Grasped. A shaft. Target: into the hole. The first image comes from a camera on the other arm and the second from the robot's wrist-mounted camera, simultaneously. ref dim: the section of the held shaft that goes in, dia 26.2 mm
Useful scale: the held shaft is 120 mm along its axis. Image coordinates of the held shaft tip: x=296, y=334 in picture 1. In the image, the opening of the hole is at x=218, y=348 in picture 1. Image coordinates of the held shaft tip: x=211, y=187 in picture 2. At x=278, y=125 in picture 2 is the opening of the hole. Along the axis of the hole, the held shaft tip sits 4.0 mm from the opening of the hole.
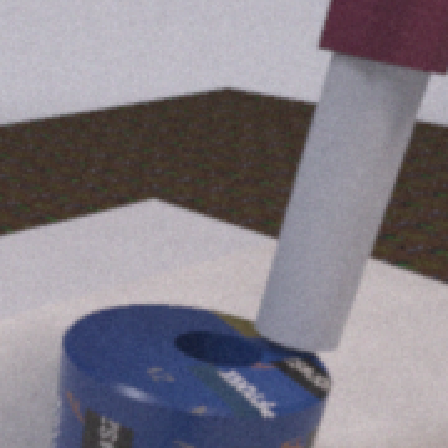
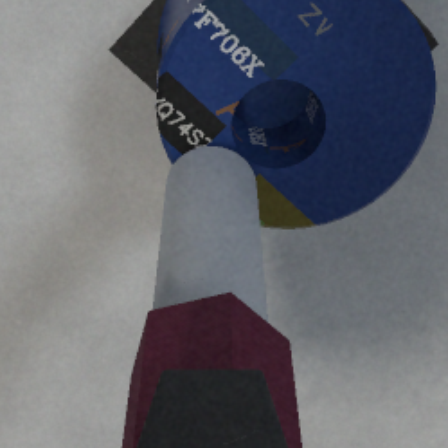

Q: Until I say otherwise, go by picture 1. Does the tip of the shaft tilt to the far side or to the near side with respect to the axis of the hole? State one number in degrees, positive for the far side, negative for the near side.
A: -1

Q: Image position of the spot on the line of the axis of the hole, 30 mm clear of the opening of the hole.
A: x=238, y=249

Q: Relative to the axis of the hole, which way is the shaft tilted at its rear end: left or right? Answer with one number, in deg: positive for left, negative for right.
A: -3

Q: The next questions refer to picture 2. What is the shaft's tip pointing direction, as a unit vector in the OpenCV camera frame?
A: [0.00, -0.50, 0.87]

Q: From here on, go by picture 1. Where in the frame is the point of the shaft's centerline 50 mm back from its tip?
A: x=348, y=168

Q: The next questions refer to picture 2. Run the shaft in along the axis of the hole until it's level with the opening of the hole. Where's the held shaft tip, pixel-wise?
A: x=210, y=181

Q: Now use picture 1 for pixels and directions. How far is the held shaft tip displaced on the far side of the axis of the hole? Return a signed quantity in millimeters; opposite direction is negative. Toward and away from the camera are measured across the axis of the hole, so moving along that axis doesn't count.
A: 14

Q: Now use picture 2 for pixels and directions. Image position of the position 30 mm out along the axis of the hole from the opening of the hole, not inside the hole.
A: x=292, y=169

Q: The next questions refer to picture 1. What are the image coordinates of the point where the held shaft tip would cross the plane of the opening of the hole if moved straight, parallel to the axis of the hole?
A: x=293, y=346

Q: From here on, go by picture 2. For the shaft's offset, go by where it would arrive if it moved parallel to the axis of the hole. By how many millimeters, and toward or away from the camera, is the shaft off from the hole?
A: 13 mm away from the camera.

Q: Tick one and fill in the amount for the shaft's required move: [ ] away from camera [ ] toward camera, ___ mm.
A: Toward camera, 13 mm

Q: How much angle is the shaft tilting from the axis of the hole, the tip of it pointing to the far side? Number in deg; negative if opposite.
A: -1
